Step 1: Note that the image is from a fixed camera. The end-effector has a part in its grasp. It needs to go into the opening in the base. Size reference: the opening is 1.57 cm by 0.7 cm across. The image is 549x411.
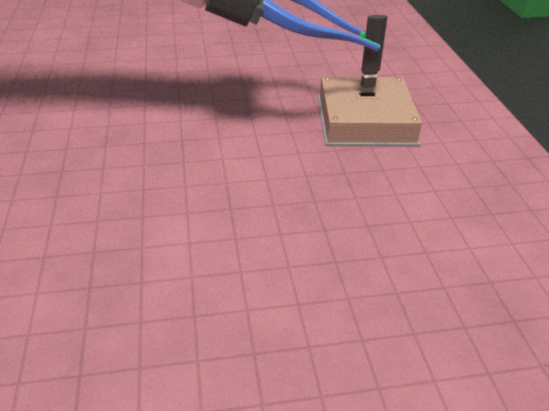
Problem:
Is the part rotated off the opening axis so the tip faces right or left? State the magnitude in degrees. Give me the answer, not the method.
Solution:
right, 1°
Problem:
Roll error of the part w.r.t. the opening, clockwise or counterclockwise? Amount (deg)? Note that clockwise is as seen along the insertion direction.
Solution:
Hard to tell from this view: somewhere between 8° clockwise and 23° counterclockwise. A closer look or another angle would help.
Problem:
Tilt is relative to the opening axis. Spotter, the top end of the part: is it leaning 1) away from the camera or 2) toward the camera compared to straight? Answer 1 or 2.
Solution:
1
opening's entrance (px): [367, 94]
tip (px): [368, 86]
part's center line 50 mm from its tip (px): [375, 33]
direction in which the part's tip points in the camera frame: [-0.02, 0.81, 0.58]
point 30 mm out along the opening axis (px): [371, 64]
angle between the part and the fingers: 68°
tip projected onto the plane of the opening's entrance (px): [367, 93]
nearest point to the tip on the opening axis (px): [368, 87]
